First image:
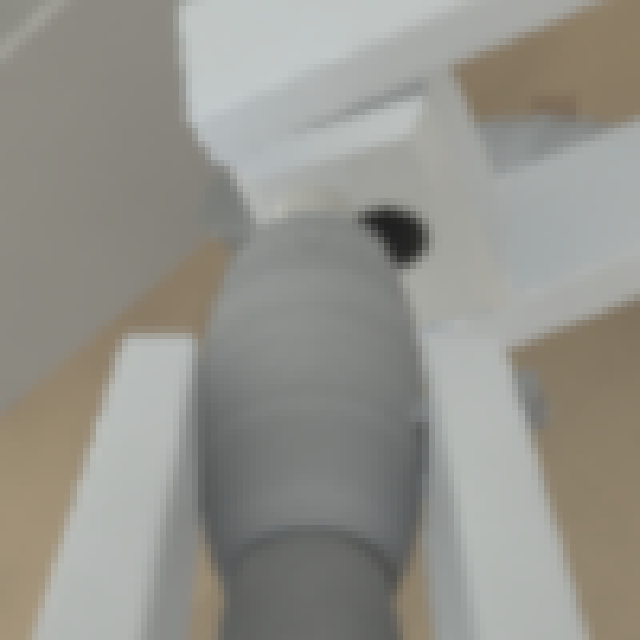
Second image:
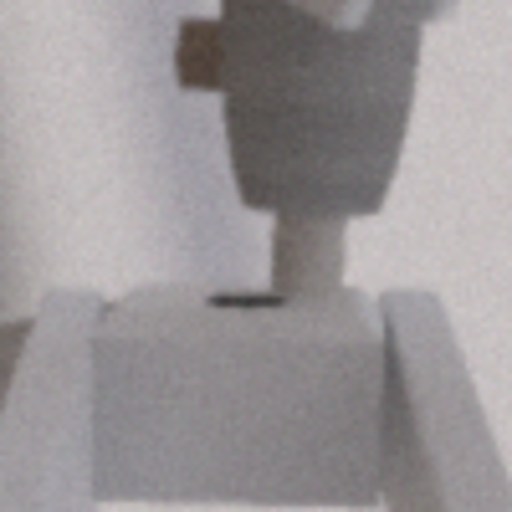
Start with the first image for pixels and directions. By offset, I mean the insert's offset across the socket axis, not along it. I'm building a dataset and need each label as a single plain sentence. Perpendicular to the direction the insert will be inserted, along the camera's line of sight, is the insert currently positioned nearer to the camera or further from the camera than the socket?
It is positioned nearer to the camera.
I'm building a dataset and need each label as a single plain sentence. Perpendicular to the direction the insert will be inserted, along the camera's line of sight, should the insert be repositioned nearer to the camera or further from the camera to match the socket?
It should be repositioned further from the camera.
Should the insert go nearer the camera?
No
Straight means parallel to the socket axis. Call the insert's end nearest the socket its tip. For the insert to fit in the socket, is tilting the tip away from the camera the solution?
No
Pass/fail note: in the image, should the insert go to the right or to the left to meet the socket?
To the right
